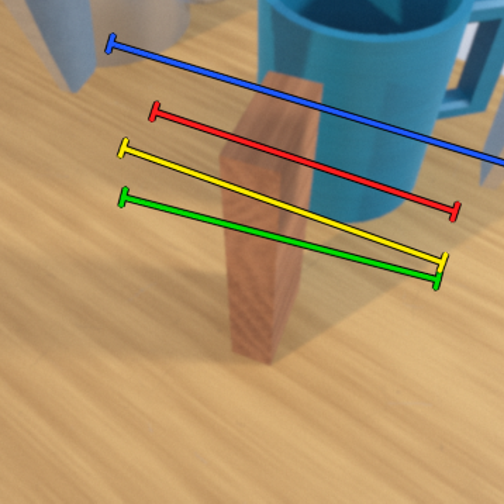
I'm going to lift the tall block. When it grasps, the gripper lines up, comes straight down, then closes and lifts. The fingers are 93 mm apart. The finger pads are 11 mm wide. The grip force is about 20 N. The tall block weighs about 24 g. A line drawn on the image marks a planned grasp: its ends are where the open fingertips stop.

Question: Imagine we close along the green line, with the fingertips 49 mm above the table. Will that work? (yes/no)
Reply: yes
